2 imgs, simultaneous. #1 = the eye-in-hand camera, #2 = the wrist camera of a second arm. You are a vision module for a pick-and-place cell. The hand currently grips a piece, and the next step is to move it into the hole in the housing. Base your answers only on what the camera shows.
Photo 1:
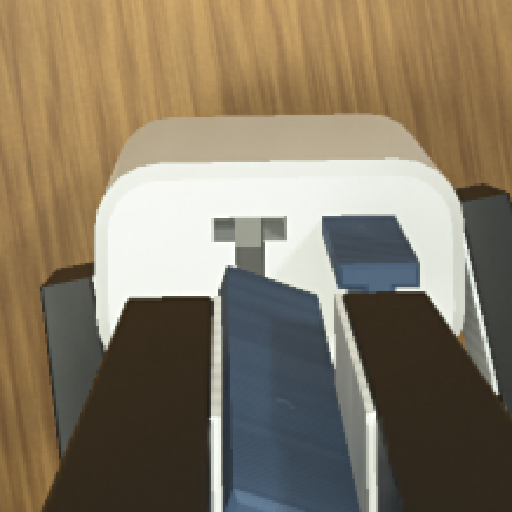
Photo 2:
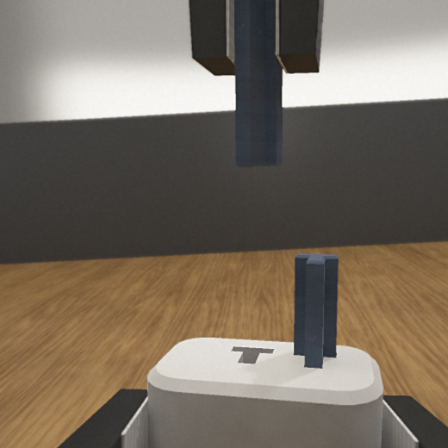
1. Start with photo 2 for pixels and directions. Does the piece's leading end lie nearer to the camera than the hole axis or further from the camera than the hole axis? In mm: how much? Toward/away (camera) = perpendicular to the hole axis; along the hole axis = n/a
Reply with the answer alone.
5 mm further
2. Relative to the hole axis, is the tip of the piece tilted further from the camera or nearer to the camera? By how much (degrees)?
3 degrees further
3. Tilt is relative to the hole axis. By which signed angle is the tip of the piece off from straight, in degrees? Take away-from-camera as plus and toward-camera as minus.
+3°
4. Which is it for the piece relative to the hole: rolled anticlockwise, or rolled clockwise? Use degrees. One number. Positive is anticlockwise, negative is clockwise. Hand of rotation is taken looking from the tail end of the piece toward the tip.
-20
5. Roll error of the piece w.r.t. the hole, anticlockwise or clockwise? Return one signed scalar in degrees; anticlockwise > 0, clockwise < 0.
-20
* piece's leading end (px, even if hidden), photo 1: [257, 322]
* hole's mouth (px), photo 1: [250, 254]
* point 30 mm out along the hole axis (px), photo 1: [255, 329]
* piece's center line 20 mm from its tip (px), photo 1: [264, 411]
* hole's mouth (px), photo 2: [250, 355]
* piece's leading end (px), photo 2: [253, 166]
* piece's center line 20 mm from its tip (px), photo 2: [253, 73]
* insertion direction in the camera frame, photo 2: [0.00, 0.99, 0.12]
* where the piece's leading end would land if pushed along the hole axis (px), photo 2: [253, 347]
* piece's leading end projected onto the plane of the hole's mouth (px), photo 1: [248, 218]
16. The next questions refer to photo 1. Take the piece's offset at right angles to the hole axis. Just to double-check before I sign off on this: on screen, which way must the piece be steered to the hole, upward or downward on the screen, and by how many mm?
Downward, 5 mm
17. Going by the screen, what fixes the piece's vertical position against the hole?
Bring it lower
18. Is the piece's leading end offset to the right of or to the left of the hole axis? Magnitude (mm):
0 mm
